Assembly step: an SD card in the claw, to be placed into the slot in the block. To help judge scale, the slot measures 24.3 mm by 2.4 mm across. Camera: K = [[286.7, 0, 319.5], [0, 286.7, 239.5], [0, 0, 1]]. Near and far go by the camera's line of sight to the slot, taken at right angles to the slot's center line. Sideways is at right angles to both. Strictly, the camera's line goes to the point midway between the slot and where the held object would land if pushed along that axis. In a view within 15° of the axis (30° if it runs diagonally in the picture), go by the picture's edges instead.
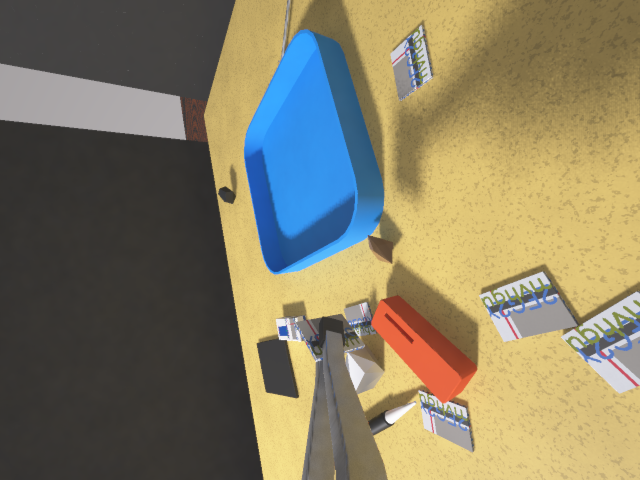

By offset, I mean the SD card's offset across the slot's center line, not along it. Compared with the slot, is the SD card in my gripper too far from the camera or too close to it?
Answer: It's too far from the camera.
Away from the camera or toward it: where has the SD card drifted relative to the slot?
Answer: Away from it
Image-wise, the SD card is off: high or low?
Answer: High
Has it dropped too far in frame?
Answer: No
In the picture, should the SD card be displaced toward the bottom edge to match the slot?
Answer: Yes
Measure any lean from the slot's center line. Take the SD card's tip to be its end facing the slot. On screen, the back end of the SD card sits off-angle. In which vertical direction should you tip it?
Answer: Down
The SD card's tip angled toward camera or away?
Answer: away
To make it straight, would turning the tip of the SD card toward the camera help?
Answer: Yes
